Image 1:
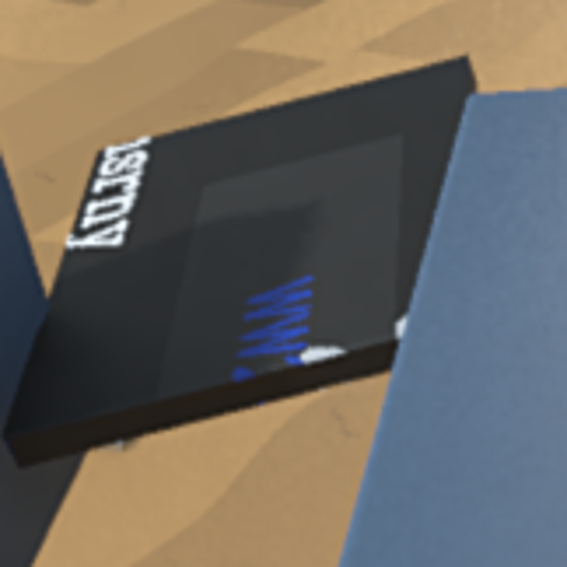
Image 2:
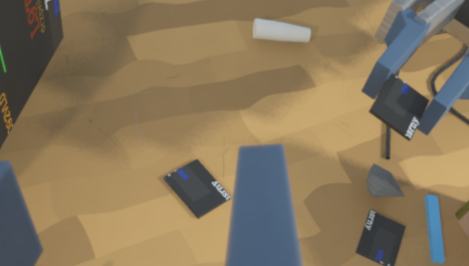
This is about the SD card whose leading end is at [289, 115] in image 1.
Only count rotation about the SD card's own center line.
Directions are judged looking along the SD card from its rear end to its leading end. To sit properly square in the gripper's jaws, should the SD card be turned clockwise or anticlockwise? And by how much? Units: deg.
clockwise, 8.6 deg

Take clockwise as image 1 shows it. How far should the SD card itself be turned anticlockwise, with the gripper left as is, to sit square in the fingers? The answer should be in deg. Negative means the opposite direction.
-8.6
